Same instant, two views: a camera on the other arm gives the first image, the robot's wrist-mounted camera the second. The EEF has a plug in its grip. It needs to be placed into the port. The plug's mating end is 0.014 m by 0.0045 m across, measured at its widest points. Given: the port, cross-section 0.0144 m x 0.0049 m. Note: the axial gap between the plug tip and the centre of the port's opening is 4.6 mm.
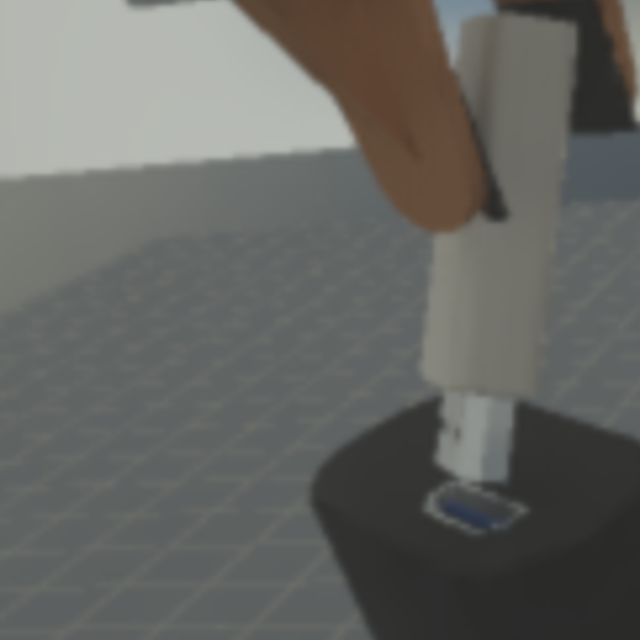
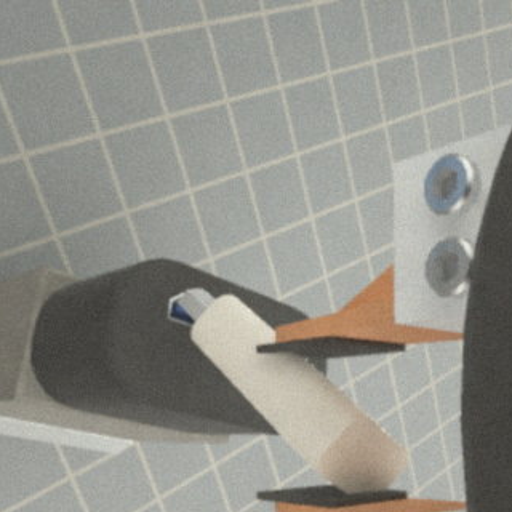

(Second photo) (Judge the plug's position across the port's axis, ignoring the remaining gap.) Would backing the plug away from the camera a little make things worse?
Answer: No
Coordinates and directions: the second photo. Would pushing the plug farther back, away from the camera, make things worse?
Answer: No
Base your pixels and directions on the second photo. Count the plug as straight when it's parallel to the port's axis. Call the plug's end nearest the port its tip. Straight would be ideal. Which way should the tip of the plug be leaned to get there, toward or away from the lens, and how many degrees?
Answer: Toward the lens, 13°
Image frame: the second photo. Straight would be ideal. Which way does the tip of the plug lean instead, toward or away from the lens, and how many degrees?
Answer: Away from the lens, 13°
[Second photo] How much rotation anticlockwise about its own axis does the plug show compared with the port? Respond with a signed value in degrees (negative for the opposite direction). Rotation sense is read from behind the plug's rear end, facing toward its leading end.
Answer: -17
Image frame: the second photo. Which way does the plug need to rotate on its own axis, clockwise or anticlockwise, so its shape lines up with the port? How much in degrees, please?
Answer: 17° anticlockwise
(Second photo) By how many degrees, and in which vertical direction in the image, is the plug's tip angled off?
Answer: 29° up
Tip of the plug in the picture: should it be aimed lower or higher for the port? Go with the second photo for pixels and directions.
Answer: lower
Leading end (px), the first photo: [467, 472]
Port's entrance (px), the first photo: [470, 508]
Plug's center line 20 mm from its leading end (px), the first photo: [489, 282]
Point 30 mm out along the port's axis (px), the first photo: [364, 257]
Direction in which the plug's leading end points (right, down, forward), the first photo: [-0.12, 0.99, 0.04]
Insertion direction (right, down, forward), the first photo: [0.30, 0.87, 0.38]
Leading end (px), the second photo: [211, 312]
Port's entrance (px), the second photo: [205, 315]
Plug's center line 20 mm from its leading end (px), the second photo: [266, 366]
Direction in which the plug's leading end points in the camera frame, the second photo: [-0.56, -0.49, 0.67]
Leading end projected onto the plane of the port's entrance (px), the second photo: [196, 315]
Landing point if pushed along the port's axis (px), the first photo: [482, 509]
